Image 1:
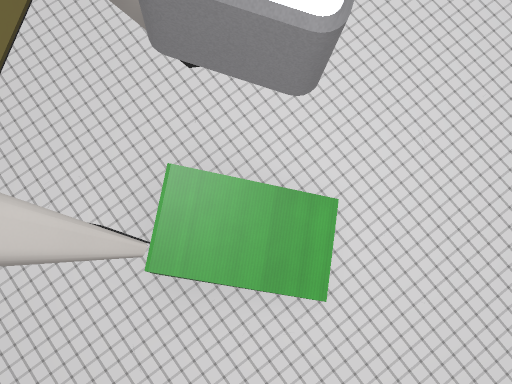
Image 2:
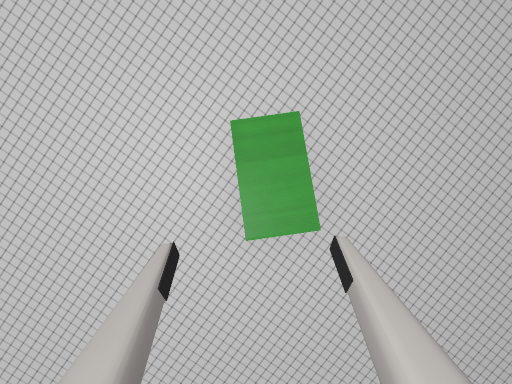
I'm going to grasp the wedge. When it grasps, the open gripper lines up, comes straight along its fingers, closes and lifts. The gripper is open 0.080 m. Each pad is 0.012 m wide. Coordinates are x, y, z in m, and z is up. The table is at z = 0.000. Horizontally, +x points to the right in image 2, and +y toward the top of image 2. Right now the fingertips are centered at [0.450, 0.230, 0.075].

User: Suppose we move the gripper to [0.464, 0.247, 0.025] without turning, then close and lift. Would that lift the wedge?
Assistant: No.

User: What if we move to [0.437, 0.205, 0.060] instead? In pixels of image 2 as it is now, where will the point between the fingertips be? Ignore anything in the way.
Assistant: [233, 278]

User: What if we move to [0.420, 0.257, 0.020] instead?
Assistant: [215, 187]

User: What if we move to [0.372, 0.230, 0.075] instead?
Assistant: [102, 246]

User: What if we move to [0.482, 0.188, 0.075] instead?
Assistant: [315, 322]

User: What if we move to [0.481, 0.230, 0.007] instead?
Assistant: [291, 218]

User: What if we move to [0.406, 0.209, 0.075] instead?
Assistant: [172, 285]

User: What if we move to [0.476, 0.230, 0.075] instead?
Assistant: [305, 245]
